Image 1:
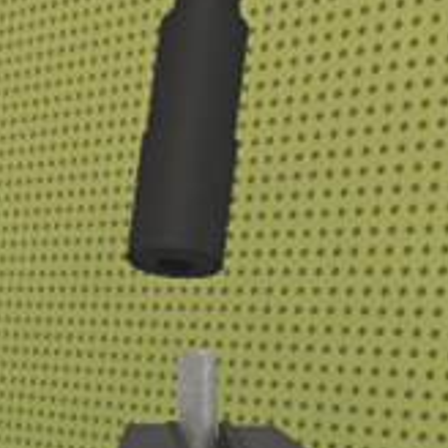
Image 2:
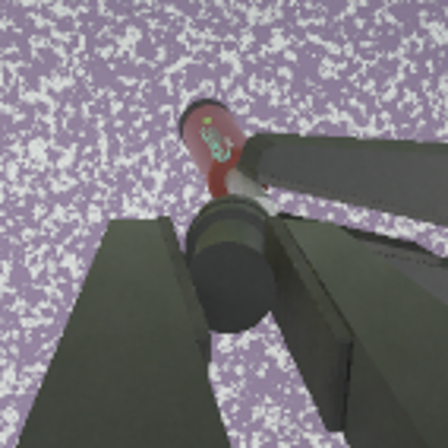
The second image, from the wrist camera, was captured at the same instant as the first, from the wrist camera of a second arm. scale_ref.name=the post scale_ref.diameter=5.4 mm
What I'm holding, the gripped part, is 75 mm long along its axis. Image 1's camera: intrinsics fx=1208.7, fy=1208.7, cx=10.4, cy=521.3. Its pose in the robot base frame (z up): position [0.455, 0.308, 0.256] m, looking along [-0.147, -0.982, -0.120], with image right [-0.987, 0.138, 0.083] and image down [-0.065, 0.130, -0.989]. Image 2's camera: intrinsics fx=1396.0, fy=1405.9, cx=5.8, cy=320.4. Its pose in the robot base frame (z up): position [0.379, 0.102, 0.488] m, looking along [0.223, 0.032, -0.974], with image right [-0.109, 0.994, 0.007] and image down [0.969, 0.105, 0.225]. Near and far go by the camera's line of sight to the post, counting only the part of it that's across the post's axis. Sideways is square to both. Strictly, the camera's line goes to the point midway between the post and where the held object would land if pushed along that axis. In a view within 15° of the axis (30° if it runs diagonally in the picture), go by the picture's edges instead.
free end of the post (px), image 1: (197, 351)
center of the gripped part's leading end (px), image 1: (174, 265)
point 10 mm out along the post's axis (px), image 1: (197, 275)
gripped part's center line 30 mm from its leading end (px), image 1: (200, 55)
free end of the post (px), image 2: (260, 214)
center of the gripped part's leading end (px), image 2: (232, 237)
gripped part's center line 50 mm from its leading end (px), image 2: (230, 266)
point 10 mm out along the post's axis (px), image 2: (270, 230)
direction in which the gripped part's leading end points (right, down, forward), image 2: [0.16, -0.13, 0.98]
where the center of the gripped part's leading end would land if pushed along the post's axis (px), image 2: (222, 218)
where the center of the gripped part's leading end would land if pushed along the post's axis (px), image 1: (174, 352)
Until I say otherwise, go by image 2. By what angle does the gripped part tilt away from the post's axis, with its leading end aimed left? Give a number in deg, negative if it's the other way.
-1
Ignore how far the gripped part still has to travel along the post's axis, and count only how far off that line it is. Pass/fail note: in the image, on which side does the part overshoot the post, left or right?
Left
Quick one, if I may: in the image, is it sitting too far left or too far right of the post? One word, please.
left
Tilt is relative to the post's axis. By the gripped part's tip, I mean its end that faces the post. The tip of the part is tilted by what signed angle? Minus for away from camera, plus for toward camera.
-14°
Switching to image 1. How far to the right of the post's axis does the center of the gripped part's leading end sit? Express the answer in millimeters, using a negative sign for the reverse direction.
-3
